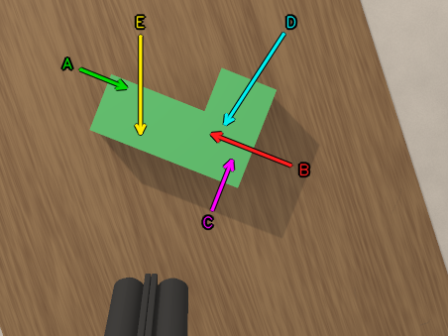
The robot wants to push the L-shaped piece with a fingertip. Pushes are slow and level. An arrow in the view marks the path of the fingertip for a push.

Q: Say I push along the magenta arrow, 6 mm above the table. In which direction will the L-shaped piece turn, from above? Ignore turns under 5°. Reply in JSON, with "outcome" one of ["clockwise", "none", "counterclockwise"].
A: {"outcome": "counterclockwise"}

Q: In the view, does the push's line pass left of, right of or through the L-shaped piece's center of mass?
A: Right of it

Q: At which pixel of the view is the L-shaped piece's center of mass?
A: (189, 125)

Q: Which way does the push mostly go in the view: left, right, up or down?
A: up
